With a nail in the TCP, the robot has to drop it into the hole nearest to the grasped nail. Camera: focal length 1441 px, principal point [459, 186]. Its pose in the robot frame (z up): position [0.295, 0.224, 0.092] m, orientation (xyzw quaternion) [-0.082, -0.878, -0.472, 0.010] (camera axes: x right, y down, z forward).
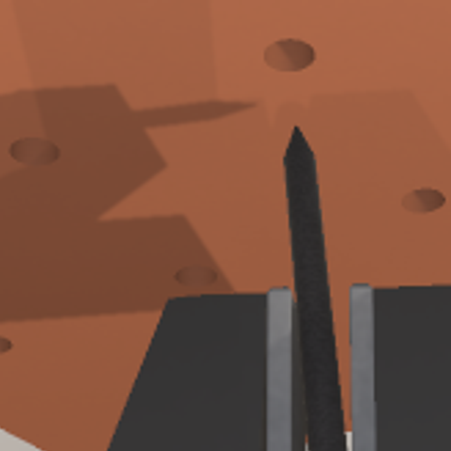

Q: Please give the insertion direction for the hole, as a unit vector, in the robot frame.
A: [0.00, 0.00, -1.00]
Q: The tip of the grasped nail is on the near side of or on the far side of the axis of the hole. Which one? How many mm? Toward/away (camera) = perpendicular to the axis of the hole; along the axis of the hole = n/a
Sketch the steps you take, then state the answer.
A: Tip at [296, 127], hole at [289, 55]
Gap along the axis ≈ 3.5 mm
Pushed straight in, it lands at [295, 94]
Its miss has a component of 39.2 px to the far side
Scale that way ≈ 7.52 px/mm
Offset = 39.2 / 7.52 = 5.2 mm
Final answer: far side, 5.2 mm
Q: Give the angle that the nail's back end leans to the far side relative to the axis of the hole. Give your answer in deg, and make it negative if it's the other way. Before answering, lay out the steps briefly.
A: If it were straight, the nail would be seen about 53° from end-on
It's seen about 42° from end-on
Its back end leans 53 - 42 = 11° to the near side, so its tip points to the far side
Final answer: -11
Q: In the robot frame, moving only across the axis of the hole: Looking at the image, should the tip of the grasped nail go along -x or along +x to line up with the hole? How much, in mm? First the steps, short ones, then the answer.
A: Move right ≈ -0.3 mm, along [-0.98, 0.21, 0.00]
Move to the far side ≈ -5.2 mm, along [0.21, 0.98, 0.00]
x: -0.3 × -0.98 + -5.2 × 0.21 = -0.8 mm
Final answer: -x, 0.8 mm
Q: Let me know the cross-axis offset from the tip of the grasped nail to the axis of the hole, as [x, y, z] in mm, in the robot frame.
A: [-0.7, -5.2, 0.0]
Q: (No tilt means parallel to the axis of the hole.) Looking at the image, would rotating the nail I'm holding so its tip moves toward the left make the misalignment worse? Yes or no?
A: Yes
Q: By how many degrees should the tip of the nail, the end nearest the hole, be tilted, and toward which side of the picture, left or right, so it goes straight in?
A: 2° to the right
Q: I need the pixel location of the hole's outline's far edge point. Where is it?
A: [290, 71]
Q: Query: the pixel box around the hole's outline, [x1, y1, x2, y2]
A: [263, 39, 315, 71]
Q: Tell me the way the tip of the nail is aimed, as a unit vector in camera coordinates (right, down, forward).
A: [-0.14, -0.70, 0.70]
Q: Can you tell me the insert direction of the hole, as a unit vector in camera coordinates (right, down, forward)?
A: [-0.10, -0.83, 0.56]
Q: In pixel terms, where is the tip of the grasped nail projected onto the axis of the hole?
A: [290, 89]
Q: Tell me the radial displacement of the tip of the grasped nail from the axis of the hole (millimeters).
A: 5.2 mm
